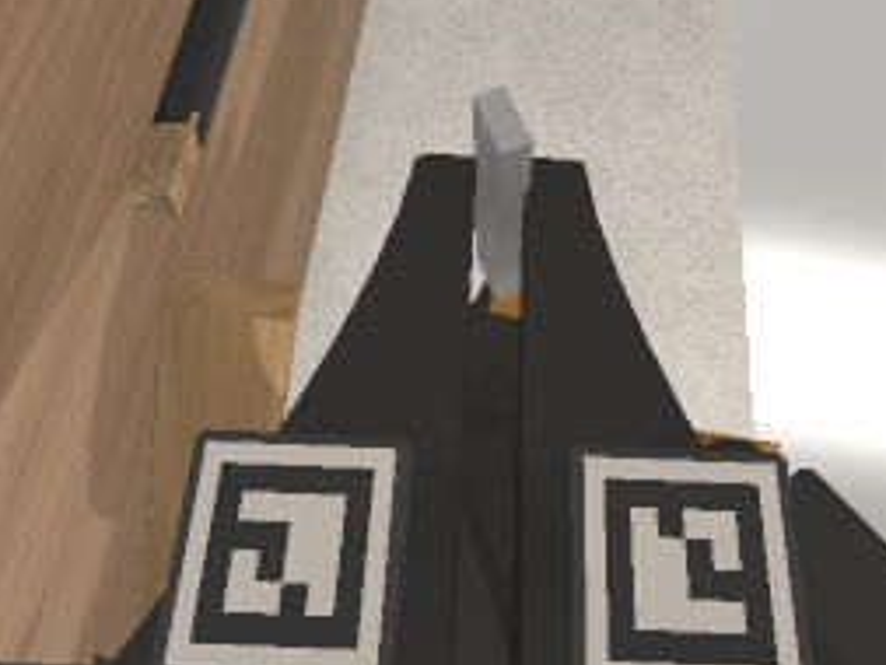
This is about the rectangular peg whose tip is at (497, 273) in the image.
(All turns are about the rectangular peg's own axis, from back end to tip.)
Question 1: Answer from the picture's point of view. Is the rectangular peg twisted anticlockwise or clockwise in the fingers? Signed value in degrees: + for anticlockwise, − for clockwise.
+25
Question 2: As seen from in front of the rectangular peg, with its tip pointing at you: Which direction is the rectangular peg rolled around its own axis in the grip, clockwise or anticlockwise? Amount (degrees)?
25° clockwise
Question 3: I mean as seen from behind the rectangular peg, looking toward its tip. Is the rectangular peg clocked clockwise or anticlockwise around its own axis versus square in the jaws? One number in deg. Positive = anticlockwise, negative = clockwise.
+25
